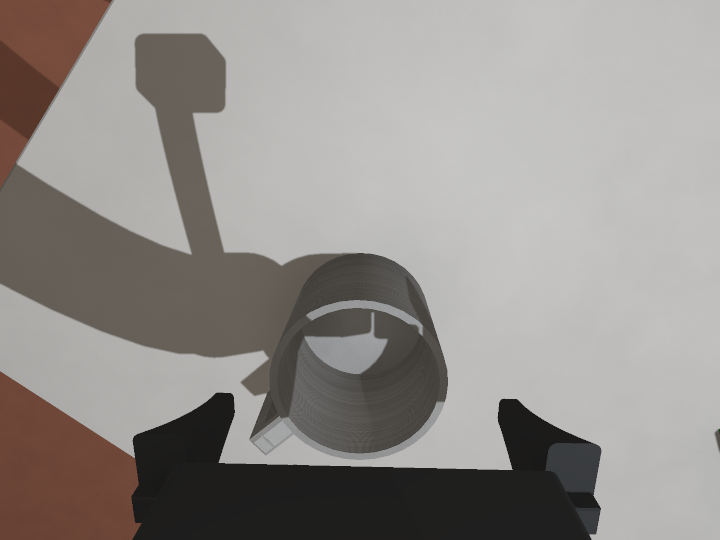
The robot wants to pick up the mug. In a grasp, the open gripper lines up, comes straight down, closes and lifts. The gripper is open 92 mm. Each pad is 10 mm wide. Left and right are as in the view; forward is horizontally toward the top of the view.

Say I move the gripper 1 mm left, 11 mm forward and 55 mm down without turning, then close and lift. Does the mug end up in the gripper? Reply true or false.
false
